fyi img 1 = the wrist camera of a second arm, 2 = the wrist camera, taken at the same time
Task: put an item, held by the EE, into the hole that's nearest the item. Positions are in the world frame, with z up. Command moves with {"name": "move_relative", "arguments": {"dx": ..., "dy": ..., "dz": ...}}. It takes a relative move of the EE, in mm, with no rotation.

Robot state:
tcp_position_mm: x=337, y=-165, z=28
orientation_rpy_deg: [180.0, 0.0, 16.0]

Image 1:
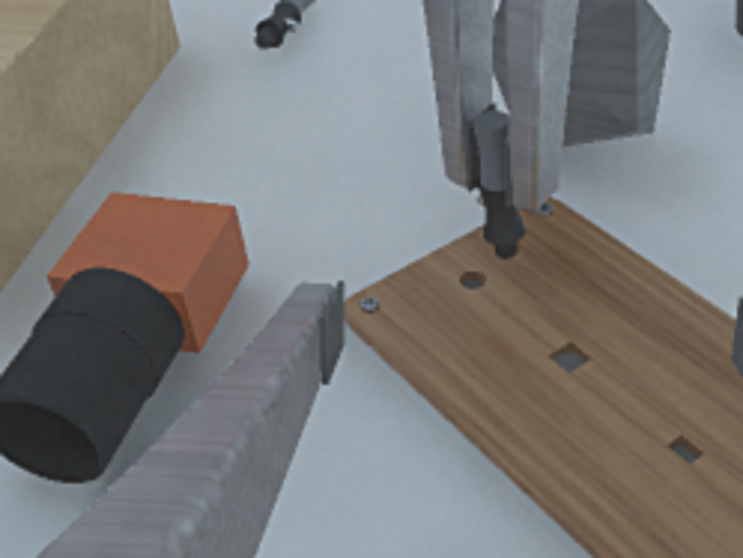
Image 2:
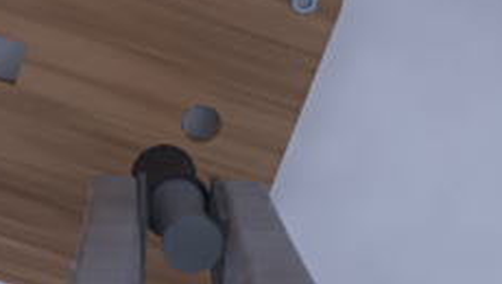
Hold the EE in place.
{"name": "move_relative", "arguments": {"dx": 0, "dy": 0, "dz": 0}}

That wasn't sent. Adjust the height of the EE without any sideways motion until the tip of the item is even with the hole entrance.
{"name": "move_relative", "arguments": {"dx": 0, "dy": 0, "dz": -8}}

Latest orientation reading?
[180.0, 0.0, 16.0]
